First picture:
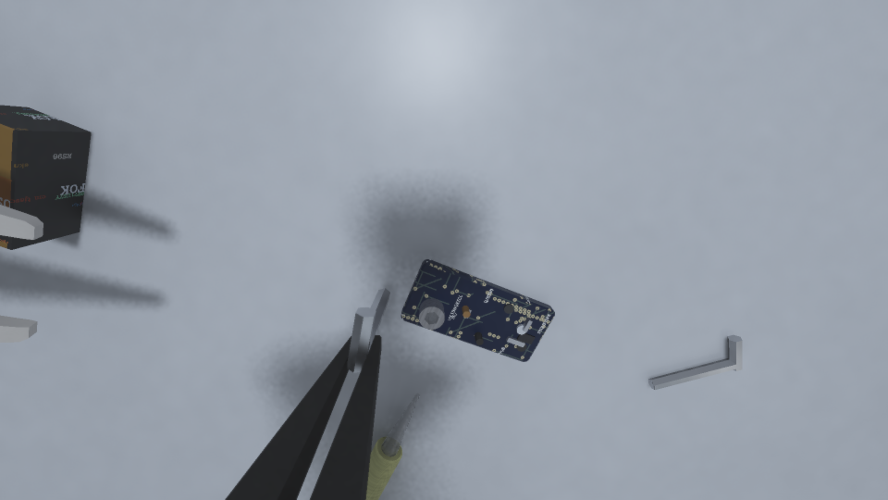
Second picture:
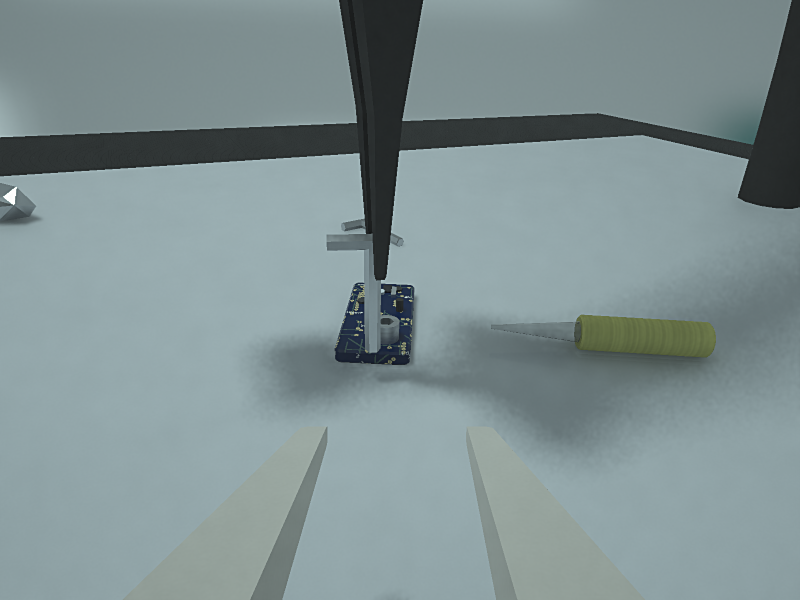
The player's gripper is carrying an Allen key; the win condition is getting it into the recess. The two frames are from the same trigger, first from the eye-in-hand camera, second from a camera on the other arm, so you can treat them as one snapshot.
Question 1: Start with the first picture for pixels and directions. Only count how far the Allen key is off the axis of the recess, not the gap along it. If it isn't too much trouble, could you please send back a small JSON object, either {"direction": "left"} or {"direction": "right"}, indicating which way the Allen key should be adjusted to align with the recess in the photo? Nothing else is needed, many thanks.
{"direction": "right"}

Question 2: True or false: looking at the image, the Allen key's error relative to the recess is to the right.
False

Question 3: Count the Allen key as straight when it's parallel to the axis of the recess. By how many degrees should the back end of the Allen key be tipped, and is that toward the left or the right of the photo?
3°, toward the right.

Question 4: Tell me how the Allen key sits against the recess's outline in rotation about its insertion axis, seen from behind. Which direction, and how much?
Counterclockwise, 10 degrees

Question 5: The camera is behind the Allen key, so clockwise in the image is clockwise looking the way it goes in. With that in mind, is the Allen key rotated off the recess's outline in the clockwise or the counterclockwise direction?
It's rotated off in the counterclockwise direction.

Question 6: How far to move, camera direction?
10.2 mm away from the camera.
